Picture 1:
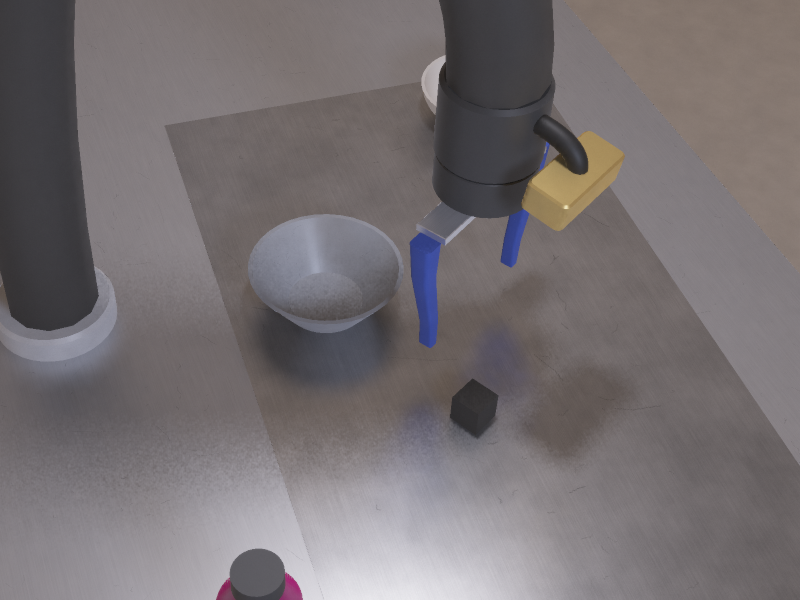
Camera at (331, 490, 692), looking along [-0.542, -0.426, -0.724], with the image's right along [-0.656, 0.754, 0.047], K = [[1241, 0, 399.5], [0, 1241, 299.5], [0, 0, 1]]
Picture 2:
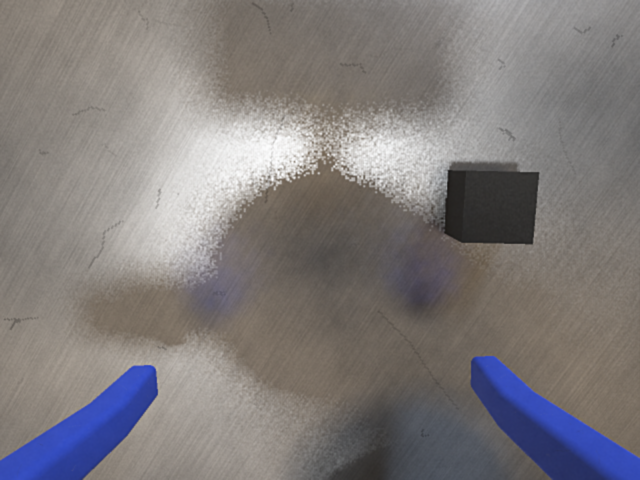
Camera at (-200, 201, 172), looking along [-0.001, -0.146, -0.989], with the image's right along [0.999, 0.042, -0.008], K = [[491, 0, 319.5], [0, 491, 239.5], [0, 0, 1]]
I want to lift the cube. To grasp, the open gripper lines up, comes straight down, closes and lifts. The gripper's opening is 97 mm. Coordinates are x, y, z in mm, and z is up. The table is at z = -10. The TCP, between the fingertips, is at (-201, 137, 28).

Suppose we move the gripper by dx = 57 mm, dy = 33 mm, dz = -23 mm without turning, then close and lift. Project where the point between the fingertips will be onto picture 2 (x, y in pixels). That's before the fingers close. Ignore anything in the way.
(482, 265)

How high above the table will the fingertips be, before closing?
15 mm

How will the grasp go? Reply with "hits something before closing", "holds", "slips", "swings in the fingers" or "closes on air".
closes on air
